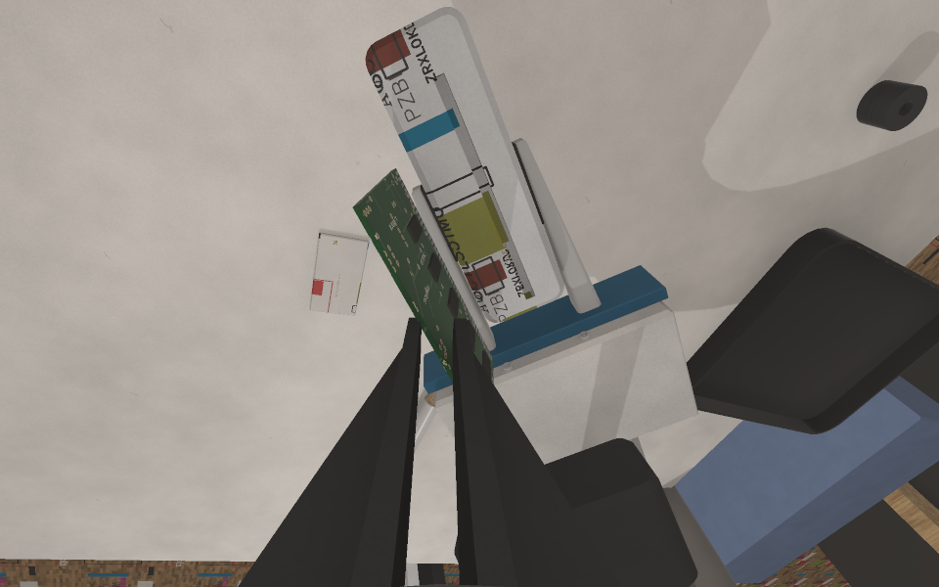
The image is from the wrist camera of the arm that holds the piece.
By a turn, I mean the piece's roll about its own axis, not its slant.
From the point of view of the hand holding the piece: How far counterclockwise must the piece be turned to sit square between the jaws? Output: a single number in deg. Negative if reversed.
-28
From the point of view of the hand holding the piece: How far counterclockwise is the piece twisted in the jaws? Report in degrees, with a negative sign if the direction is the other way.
+28
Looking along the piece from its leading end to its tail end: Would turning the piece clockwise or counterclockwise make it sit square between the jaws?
Counterclockwise
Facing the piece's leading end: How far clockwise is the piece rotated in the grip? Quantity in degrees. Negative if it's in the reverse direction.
+28
